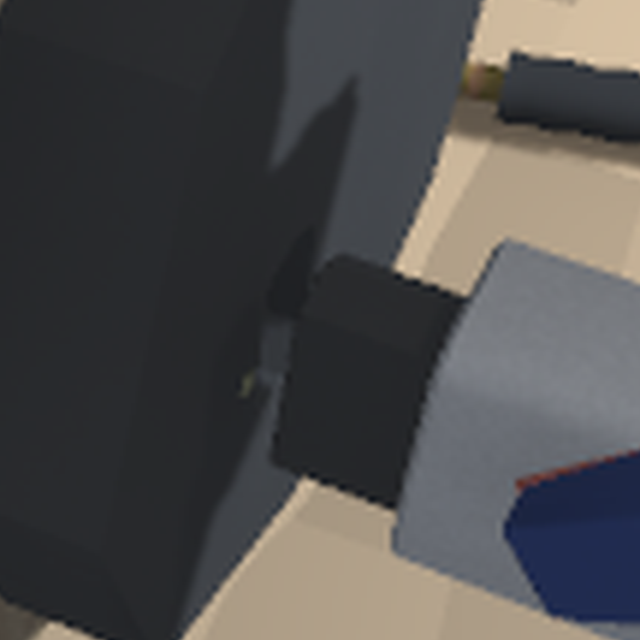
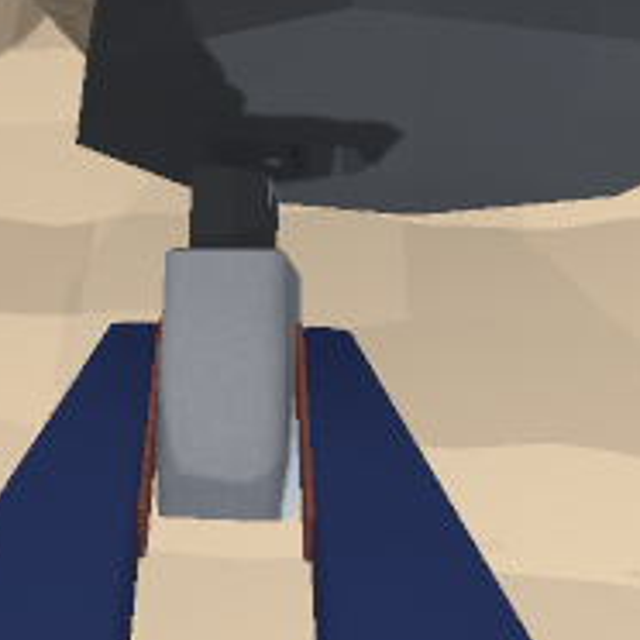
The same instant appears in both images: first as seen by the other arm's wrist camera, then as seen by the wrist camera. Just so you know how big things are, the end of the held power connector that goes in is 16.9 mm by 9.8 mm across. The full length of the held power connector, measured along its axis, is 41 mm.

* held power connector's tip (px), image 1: [305, 347]
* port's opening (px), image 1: [285, 316]
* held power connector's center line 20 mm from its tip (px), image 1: [559, 440]
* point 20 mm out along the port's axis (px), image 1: [517, 399]
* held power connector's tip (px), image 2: [237, 180]
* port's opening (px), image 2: [326, 161]
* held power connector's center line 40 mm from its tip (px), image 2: [230, 507]
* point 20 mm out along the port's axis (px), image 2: [326, 302]
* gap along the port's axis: 5.4 mm
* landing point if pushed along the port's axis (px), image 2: [239, 142]
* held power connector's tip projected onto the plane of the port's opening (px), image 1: [239, 324]
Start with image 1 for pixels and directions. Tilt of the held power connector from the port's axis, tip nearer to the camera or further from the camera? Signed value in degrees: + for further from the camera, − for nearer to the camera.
-1.7
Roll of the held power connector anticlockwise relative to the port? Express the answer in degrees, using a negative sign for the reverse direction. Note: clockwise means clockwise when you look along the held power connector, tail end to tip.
-3.0
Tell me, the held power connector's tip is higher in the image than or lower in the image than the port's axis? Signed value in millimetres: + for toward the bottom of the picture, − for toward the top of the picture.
1.8
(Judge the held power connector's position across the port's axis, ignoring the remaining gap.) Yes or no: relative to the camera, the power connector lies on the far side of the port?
No
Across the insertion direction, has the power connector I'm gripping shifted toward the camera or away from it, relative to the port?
It has shifted toward the camera.
